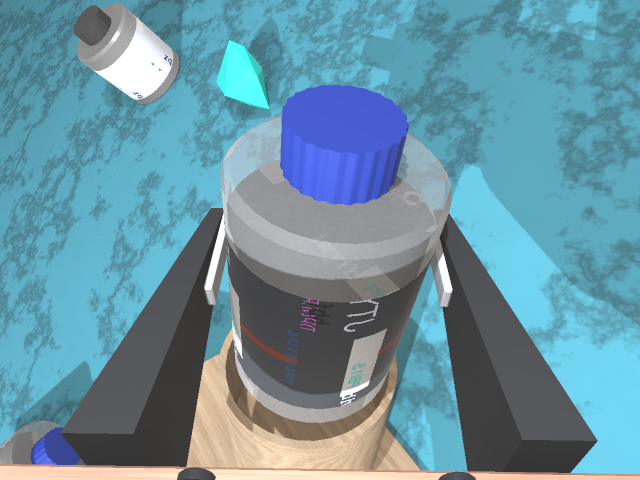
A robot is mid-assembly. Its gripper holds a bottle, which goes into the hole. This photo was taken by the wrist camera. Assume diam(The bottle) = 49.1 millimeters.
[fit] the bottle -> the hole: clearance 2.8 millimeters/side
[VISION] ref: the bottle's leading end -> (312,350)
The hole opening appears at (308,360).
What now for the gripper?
Swing the bottle's back end 2.7° to the left and 2.9° away from the viewer, pivoting on its leading end. Then guide it straight in.
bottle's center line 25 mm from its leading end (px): (319,303)
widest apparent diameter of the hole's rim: 164 px
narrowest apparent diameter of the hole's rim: 142 px
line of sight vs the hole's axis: 32.9°
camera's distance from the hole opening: 16.4 cm
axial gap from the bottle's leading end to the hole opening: 8.0 mm
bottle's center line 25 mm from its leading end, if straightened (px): (315,299)
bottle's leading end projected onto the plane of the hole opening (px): (311,363)
